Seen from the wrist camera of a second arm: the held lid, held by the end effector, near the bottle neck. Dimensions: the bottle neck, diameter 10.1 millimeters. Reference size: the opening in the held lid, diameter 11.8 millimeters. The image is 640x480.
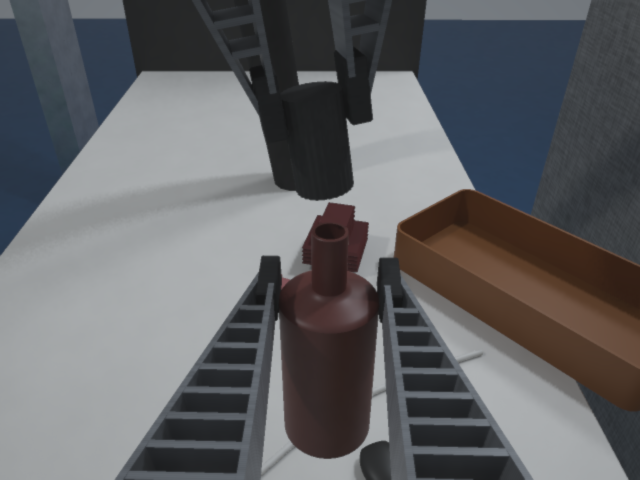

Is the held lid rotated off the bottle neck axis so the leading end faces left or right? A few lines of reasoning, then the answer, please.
Leading end at (324, 186)
20 mm back along its center line: (314, 116)
If it were straight, that would be at (325, 115)
The difference has a component of 11.2 px left
At about 3.95 px/mm, that's 11.2 / 3.95 = 2.8 mm
Its back end leans asin(2.8 / 20) = 8° that way, so its leading end points right
So: right
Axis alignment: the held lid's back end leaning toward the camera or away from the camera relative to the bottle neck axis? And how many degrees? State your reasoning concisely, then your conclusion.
Leading end at (324, 186)
20 mm back along its center line: (314, 116)
If it were straight, that would be at (325, 115)
The difference has a component of 0.1 px away from the camera
At about 1.36 px/mm, that's 0.1 / 1.36 = 0.1 mm
Its back end leans asin(0.1 / 20) = 0° that way
So: 0°
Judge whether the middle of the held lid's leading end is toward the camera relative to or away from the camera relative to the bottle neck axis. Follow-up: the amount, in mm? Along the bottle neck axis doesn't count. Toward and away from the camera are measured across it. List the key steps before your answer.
Leading end at (324, 186), bottle neck at (330, 231)
Gap along the axis ≈ 9.9 mm
Pushed straight on, it lands at (324, 218)
Its miss has a component of 13.3 px away from the camera
Scale that way ≈ 1.86 px/mm
Offset = 13.3 / 1.86 = 7.2 mm
So: away, 7.2 mm
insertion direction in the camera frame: [0.00, 0.84, 0.54]
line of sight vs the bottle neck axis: 58°
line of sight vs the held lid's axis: 64°
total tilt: 8°
